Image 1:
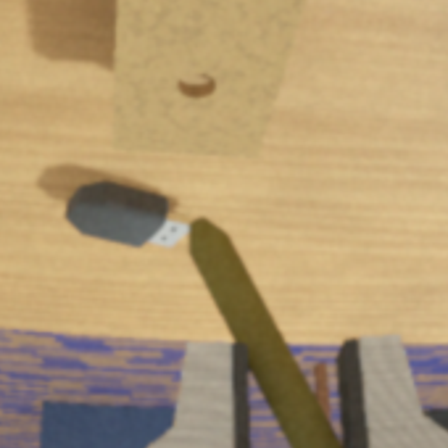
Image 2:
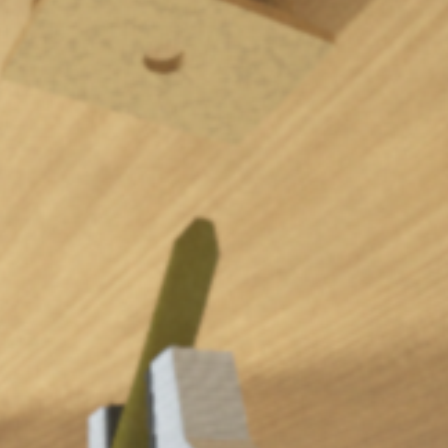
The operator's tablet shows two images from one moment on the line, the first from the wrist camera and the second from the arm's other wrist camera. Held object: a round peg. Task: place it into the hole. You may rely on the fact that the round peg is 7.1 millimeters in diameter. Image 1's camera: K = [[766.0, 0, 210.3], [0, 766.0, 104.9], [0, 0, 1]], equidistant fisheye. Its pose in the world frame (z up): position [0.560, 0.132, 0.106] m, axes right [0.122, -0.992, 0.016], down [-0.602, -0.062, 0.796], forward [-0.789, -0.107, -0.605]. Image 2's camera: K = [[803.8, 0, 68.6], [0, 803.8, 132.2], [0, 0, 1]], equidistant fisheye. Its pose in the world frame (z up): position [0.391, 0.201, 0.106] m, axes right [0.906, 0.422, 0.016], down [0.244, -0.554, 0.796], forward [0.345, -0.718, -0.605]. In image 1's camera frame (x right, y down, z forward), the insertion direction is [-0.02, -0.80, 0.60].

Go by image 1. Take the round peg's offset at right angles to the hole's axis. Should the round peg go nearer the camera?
No
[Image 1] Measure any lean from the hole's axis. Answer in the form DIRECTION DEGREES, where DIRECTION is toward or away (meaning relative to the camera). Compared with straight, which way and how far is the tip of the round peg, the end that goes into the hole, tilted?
toward 11.2
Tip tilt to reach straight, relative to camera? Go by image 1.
11.2° away from the camera.
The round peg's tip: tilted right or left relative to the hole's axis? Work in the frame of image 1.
left
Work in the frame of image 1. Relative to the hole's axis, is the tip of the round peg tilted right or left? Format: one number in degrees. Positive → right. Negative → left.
-25.9
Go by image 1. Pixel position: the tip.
(196, 221)
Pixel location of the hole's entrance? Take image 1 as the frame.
(196, 86)
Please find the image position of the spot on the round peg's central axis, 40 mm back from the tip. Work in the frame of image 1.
(314, 443)
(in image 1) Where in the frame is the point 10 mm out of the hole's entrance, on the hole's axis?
(196, 129)
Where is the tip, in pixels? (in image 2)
(204, 219)
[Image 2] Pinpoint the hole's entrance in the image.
(165, 59)
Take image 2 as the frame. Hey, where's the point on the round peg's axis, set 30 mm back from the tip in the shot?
(147, 419)
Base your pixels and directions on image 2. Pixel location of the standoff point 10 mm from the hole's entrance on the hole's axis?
(170, 105)
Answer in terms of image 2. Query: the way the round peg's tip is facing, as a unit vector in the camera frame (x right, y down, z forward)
[0.29, -0.92, 0.25]
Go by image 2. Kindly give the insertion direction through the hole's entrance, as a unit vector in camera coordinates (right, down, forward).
[-0.02, -0.80, 0.60]
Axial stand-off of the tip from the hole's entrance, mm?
31 mm
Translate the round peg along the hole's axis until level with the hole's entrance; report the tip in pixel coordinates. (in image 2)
(183, 63)
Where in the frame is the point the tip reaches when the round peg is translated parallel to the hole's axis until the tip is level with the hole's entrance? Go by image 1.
(196, 74)
